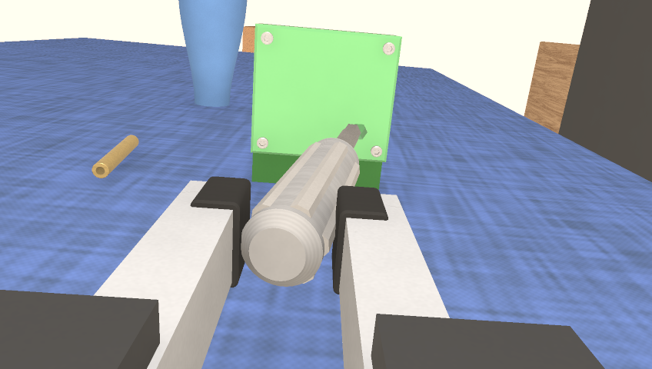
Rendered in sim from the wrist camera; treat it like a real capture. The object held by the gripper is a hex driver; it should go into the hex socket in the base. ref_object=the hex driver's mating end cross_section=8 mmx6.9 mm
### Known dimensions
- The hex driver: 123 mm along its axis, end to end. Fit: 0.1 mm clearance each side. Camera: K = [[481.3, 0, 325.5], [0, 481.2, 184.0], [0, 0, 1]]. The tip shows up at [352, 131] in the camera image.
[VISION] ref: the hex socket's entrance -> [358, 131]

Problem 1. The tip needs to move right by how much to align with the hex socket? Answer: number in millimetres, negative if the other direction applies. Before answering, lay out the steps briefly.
Tip at [352, 131], hex socket at [358, 131]
Gap along the axis ≈ 8.2 mm
Pushed straight in, it lands at [350, 127]
Its miss has a component of 7.9 px left
Scale that way ≈ 2.16 px/mm
Offset = 7.9 / 2.16 = 3.7 mm
So: 3.7
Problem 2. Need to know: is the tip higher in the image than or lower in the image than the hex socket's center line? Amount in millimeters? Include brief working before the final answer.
Tip at [352, 131], hex socket at [358, 131]
Gap along the axis ≈ 8.2 mm
Pushed straight in, it lands at [350, 127]
Its miss has a component of 4.0 px up in the image
Scale that way ≈ 2.13 px/mm
Offset = 4.0 / 2.13 = 1.9 mm
So: 1.9 mm higher
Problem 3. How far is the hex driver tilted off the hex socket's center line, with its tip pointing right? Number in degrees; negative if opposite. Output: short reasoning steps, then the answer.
Tip at [352, 131]
50 mm back along its center line: [334, 161]
If it were straight, that would be at [364, 163]
The difference has a component of 30.1 px left
At about 2.87 px/mm, that's 30.1 / 2.87 = 10.5 mm
Its rear end leans asin(10.5 / 50) = 12° that way, so its tip points right
So: 12
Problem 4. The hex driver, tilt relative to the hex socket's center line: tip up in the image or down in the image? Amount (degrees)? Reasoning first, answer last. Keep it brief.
Tip at [352, 131]
50 mm back along its center line: [334, 161]
If it were straight, that would be at [364, 163]
The difference has a component of 0.9 px up in the image
At about 2.76 px/mm, that's 0.9 / 2.76 = 0.3 mm
Its rear end leans asin(0.3 / 50) = 0° that way
So: 0°
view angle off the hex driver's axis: 14°
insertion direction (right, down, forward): [-0.03, -0.32, 0.95]
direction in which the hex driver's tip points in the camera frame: [0.18, -0.31, 0.93]
